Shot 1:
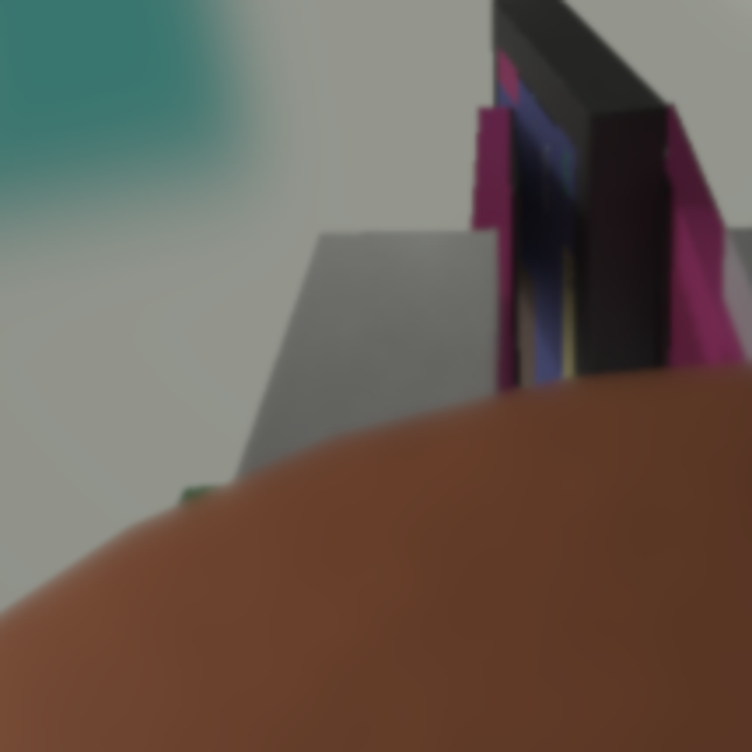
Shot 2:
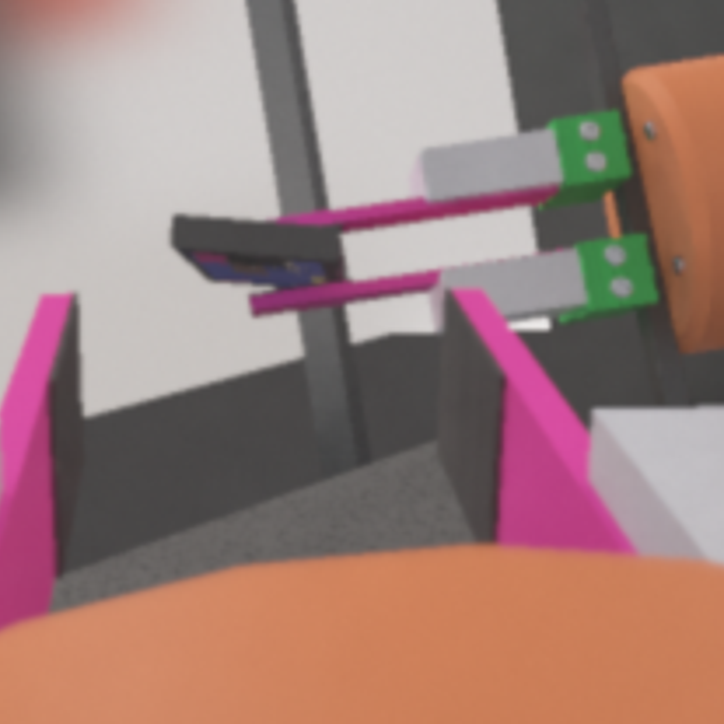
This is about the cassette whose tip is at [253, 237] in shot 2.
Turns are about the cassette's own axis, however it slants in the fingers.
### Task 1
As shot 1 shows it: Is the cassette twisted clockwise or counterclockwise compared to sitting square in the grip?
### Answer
Counterclockwise
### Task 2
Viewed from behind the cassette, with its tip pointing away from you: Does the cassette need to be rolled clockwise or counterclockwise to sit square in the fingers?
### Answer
Clockwise
